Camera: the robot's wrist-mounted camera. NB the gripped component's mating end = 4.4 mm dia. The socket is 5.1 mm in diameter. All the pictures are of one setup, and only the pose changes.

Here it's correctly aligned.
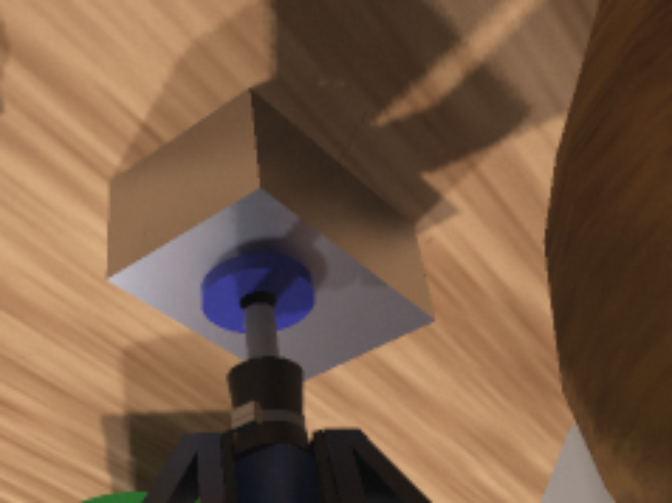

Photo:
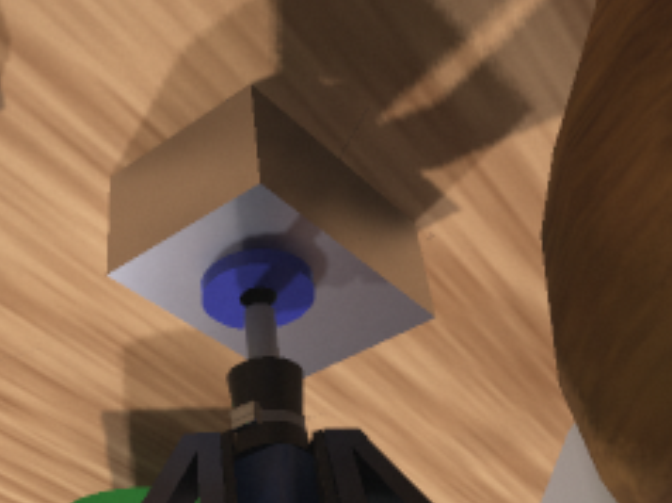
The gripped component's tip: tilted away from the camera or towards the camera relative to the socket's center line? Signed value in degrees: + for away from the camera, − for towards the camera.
0

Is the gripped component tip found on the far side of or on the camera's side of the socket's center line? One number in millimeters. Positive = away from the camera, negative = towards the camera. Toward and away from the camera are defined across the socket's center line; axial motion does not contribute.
+0.2

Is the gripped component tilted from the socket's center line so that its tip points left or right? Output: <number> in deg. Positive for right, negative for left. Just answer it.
0
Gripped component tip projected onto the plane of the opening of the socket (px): (258, 299)

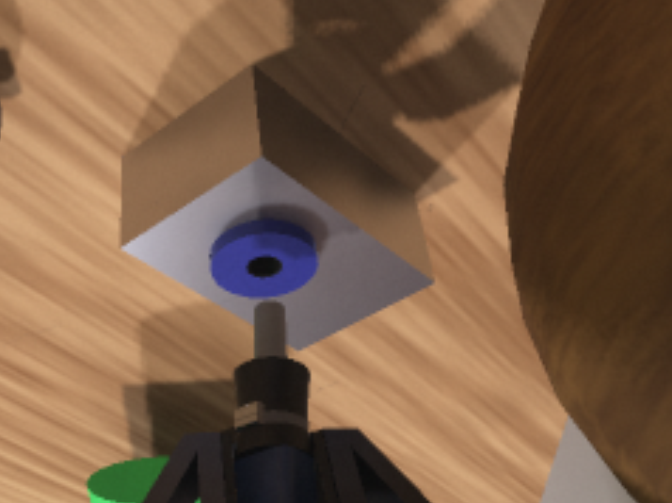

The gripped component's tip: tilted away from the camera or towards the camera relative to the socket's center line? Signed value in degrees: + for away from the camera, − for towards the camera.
-1

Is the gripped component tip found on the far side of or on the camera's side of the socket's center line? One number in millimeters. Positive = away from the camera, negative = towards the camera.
-4.0

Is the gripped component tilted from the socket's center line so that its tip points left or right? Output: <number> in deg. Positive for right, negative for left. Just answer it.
+3
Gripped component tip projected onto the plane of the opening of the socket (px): (263, 250)

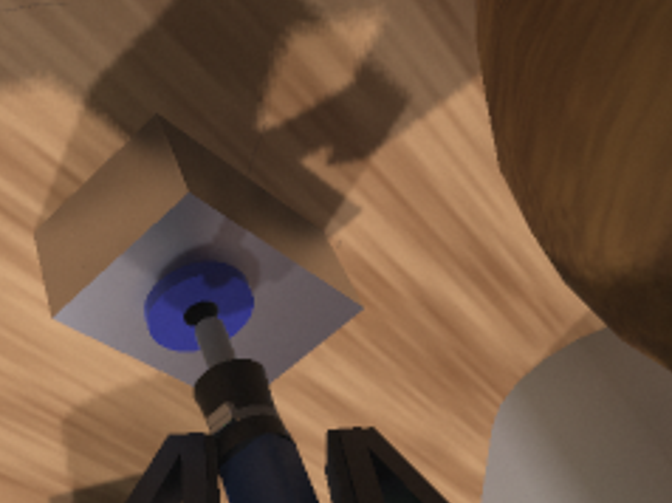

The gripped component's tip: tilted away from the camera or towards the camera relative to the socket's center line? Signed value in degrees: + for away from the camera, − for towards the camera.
0

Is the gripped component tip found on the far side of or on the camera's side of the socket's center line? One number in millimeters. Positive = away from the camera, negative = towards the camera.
-1.4

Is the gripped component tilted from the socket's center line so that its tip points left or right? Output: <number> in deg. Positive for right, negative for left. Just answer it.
0
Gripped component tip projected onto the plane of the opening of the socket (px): (201, 307)

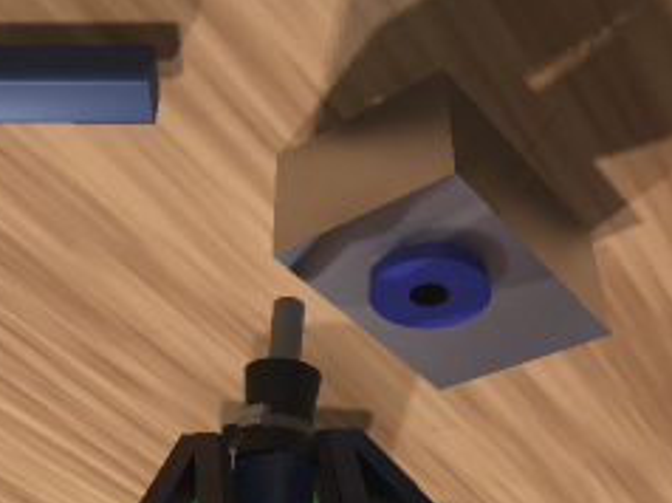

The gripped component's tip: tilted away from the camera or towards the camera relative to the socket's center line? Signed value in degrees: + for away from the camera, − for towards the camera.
-7

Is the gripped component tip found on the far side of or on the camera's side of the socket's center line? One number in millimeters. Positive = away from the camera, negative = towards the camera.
+1.1

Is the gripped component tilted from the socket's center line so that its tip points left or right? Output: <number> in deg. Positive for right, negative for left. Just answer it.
+3
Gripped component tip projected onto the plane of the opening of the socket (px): (289, 301)

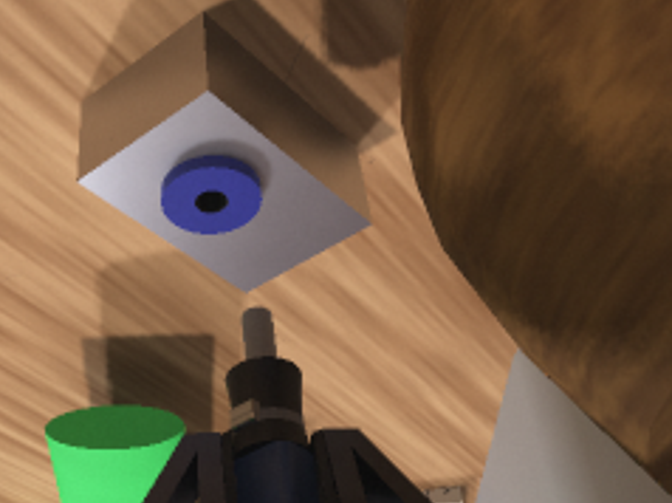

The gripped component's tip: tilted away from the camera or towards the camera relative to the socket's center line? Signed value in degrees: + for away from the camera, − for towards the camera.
+2

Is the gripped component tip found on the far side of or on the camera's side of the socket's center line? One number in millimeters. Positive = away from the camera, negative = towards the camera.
-3.0

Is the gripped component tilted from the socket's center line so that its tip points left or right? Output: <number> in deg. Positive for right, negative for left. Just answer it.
-1
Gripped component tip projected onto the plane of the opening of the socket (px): (244, 186)

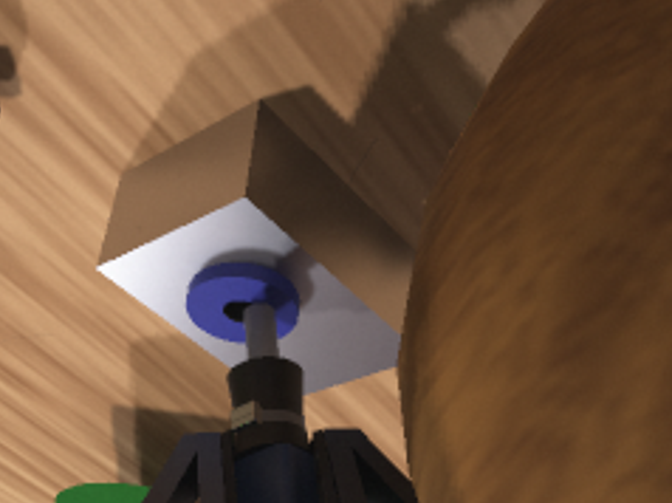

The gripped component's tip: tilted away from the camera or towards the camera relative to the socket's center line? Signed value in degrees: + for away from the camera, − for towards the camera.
0

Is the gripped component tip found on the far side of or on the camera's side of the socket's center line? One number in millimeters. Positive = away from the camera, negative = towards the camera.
-1.4

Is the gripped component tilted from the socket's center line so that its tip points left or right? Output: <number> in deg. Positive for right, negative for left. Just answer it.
-10
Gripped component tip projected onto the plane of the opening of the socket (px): (259, 308)

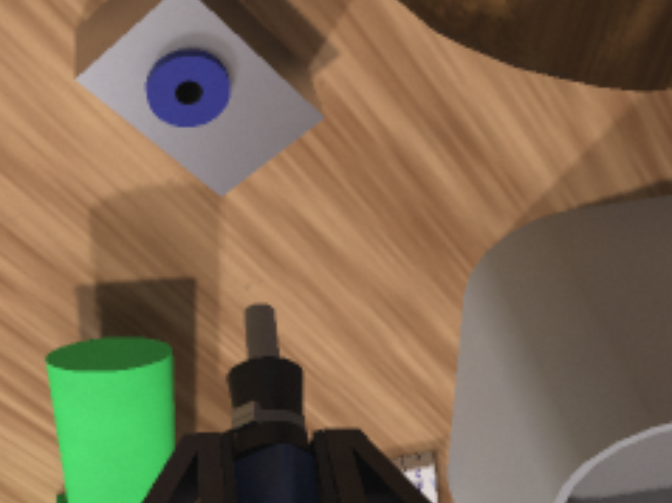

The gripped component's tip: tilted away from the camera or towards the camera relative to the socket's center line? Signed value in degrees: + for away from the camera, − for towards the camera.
-9

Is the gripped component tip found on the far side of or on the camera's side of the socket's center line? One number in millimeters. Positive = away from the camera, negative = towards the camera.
-3.6

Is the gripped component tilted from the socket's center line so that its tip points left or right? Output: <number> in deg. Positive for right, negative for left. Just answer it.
+5
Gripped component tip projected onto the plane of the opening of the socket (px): (212, 72)
